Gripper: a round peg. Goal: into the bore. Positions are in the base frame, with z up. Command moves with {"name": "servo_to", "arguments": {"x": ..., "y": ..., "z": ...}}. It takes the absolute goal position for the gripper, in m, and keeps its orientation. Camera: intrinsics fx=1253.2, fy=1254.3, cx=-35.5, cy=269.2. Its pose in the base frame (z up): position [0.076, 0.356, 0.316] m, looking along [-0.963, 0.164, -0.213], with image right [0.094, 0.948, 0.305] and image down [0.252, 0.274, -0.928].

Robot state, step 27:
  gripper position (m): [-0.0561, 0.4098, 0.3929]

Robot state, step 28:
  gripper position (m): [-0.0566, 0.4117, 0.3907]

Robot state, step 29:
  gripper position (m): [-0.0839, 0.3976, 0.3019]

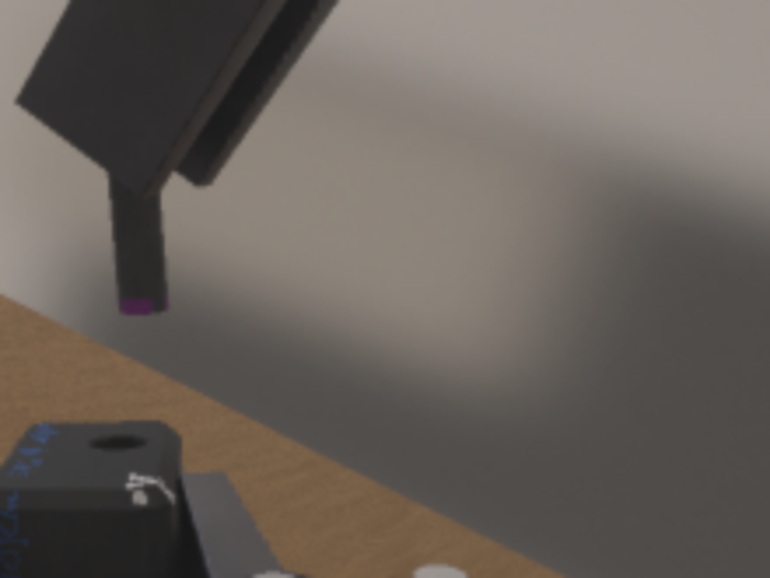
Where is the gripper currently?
[-0.0839, 0.3976, 0.3019]

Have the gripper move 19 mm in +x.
{"name": "servo_to", "arguments": {"x": -0.0649, "y": 0.3976, "z": 0.3019}}
